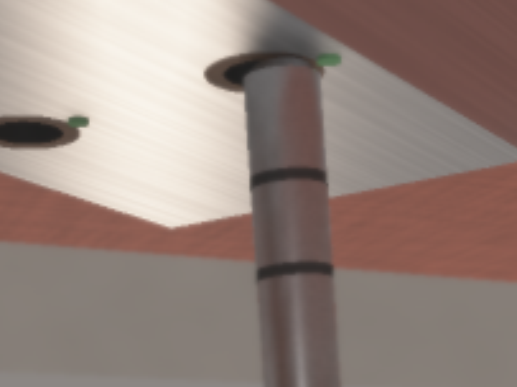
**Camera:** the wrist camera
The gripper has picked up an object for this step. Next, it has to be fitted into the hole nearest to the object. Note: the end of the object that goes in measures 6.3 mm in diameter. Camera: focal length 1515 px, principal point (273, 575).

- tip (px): (280, 66)
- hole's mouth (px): (264, 73)
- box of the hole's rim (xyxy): [223, 58, 304, 87]
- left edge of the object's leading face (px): (253, 68)
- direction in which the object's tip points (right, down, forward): [-0.07, -1.00, -0.02]
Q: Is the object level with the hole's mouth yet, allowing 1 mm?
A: yes
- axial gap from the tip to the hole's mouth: 0 mm
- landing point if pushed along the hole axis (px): (280, 63)
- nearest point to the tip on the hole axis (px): (264, 76)
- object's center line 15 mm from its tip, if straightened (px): (285, 249)
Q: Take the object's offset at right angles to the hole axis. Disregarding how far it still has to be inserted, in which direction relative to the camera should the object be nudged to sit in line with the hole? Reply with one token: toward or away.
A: away
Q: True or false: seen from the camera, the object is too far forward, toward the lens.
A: True
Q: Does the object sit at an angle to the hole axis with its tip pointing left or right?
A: left
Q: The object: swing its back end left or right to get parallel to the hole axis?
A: left
